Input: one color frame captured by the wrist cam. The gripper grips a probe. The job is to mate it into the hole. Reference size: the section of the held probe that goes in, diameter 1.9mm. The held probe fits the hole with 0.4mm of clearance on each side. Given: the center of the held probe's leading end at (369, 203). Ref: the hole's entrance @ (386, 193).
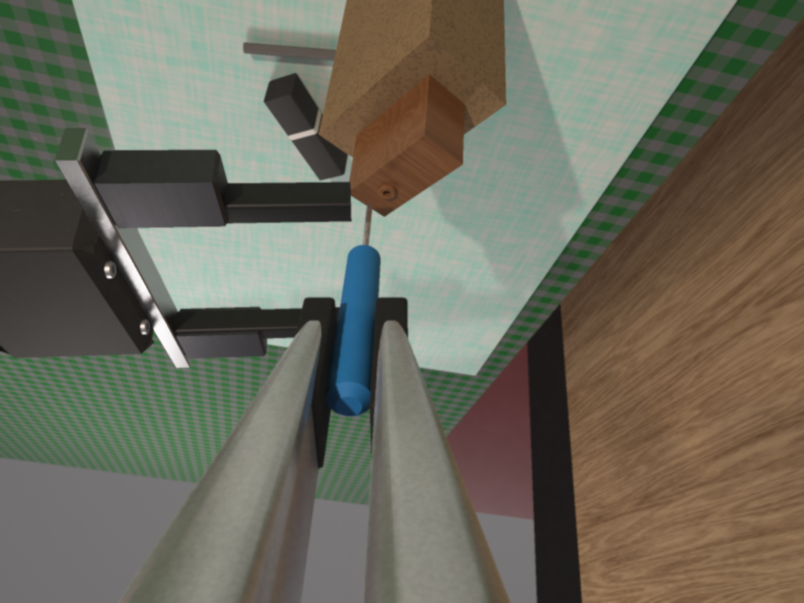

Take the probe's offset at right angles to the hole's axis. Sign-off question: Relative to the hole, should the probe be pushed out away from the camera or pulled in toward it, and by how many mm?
In toward the camera, 2.0 mm
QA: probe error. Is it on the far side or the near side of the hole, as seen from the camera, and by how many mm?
Far side, 2.0 mm
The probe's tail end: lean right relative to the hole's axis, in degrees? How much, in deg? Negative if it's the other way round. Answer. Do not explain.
1
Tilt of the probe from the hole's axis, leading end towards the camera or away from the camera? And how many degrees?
Away, 25°
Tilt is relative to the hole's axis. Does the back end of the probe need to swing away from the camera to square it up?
Yes
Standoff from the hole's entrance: 0.0032 m
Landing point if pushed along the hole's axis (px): (370, 195)
